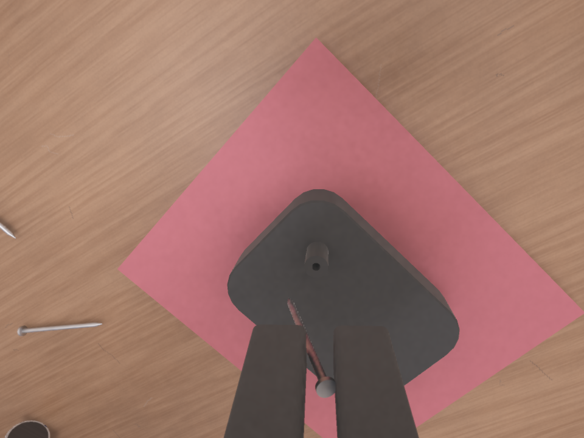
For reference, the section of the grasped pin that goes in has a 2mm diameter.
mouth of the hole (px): (316, 266)
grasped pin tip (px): (288, 298)
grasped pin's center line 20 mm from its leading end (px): (304, 336)
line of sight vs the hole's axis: 25°
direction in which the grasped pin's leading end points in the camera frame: [-0.21, -0.29, 0.93]
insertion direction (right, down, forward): [0.09, -0.30, 0.95]
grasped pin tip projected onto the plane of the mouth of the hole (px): (289, 295)

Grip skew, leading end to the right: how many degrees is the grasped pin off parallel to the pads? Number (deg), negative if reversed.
-16

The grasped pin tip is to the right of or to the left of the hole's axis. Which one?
left

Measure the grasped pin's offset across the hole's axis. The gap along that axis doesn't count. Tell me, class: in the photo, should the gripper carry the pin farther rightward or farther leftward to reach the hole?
It should carry it farther rightward.

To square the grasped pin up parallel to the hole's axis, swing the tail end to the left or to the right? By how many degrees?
17° left

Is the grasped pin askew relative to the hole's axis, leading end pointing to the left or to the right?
left

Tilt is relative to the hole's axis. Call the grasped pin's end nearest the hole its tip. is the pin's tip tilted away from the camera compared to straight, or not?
yes

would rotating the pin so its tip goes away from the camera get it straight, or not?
no

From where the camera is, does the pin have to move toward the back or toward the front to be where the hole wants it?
front

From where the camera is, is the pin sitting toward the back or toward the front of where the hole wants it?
back
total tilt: 18°
